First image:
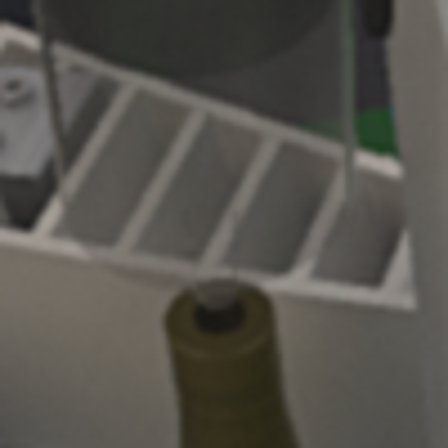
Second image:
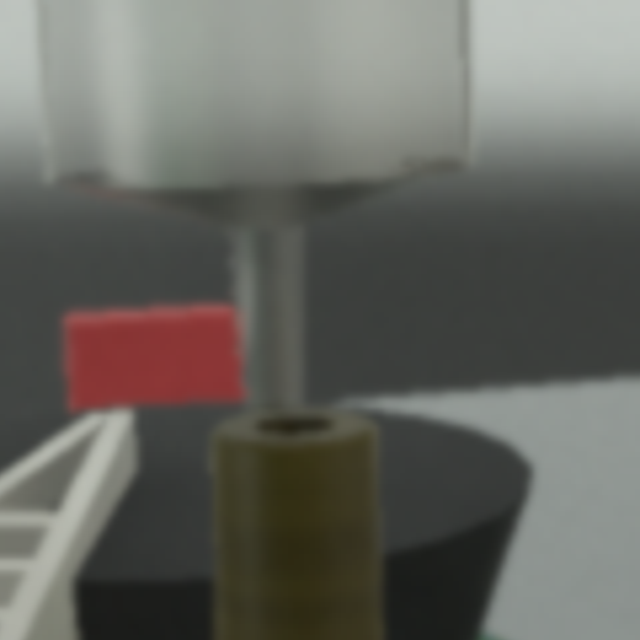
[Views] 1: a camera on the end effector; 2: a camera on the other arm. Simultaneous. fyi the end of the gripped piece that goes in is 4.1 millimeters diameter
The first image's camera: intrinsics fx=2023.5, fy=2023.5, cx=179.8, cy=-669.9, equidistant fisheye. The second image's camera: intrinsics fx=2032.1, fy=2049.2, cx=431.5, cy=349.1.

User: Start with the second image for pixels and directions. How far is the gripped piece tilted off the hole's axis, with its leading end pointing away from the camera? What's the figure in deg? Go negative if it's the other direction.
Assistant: -2.2
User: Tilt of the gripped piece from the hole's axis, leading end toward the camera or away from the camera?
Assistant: toward
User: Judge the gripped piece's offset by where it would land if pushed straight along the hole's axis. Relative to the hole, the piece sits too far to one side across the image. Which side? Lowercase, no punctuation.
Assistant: left
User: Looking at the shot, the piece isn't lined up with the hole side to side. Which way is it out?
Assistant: Left
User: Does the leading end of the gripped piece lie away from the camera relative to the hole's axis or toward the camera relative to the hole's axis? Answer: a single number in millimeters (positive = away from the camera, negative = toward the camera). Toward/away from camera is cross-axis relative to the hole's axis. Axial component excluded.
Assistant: -0.5
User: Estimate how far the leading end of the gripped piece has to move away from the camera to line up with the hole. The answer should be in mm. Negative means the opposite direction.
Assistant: 0.5
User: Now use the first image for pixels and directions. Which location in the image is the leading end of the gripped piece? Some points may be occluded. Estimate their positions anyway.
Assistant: (216, 294)
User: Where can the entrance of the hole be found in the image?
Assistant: (219, 314)
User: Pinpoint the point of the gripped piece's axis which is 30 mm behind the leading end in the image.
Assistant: (195, 30)
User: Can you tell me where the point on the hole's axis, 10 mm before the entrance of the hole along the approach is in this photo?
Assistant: (208, 235)
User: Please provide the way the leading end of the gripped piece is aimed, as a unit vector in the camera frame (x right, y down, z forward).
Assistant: [0.06, 0.94, 0.35]
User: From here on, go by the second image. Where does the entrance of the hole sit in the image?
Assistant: (294, 425)
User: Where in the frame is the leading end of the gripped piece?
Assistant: (272, 407)
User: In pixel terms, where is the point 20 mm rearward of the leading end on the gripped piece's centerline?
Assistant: (256, 44)
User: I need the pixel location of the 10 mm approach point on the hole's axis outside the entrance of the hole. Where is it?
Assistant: (289, 248)
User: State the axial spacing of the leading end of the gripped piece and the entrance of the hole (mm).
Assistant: 1.2 mm
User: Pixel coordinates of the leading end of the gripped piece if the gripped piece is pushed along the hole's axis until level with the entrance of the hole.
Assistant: (273, 427)
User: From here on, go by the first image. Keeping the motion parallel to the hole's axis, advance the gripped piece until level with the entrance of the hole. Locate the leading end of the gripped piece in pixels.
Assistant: (218, 303)
